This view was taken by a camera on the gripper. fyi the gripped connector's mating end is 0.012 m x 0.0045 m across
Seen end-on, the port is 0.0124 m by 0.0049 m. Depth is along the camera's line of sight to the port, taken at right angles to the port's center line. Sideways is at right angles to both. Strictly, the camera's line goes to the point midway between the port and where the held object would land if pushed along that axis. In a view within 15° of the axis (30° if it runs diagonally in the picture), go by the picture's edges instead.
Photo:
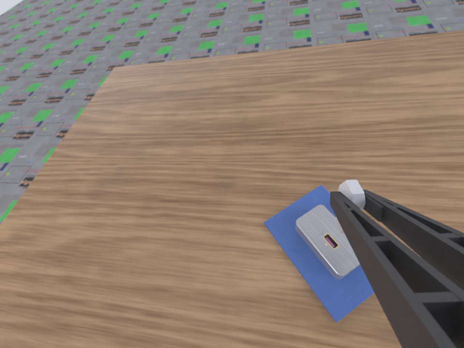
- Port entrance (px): (331, 241)
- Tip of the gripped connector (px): (340, 225)
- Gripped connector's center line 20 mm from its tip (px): (347, 206)
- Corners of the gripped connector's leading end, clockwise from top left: (334, 219), (341, 218), (347, 233), (340, 233)
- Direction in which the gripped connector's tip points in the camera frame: [0.08, 0.76, 0.64]
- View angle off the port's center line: 20.7 degrees
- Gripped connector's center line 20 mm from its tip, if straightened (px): (346, 214)
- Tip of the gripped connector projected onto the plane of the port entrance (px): (330, 246)
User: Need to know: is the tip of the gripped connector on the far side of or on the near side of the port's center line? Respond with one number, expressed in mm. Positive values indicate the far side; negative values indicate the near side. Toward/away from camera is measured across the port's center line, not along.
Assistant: -4.0
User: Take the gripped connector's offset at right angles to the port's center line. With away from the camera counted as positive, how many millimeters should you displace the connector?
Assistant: 4.0 mm
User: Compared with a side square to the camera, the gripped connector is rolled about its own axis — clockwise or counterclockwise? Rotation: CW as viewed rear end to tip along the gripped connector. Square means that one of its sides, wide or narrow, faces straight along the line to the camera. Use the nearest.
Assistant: Counterclockwise
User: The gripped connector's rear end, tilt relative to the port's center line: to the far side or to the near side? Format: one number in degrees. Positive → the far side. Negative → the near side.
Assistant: 15.3
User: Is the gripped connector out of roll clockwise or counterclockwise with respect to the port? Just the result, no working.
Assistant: Clockwise
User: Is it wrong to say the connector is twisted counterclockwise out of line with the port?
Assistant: Yes
